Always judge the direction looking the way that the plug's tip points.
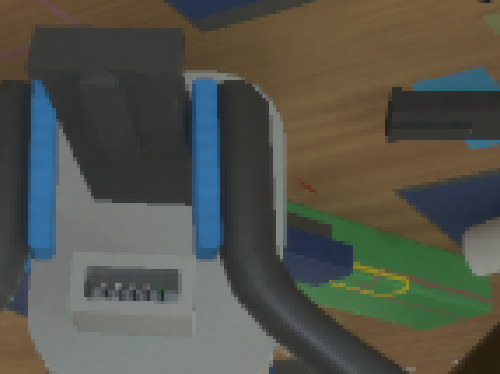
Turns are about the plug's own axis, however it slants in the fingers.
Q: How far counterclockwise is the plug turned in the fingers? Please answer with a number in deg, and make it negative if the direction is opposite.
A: -8
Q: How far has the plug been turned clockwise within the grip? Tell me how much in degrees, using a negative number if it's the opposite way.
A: +8
